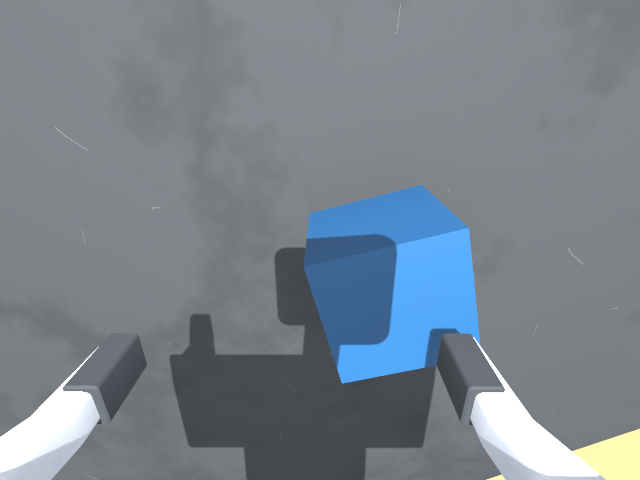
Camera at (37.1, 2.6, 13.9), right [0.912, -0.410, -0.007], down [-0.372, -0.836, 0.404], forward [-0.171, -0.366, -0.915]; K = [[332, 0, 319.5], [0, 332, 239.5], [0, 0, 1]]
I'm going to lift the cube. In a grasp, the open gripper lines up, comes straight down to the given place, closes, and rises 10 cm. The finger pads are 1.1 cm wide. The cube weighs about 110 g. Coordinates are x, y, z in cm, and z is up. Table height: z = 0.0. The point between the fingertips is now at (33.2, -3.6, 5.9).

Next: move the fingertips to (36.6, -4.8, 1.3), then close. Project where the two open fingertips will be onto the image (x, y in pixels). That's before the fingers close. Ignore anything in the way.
(275, 268) and (487, 268)

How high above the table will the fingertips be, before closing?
1.3 cm

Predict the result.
It's held firmly, and lifts cleanly.

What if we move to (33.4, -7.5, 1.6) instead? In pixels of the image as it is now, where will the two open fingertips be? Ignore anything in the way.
(240, 342) and (434, 342)

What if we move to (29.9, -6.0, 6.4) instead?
(100, 440) and (367, 441)
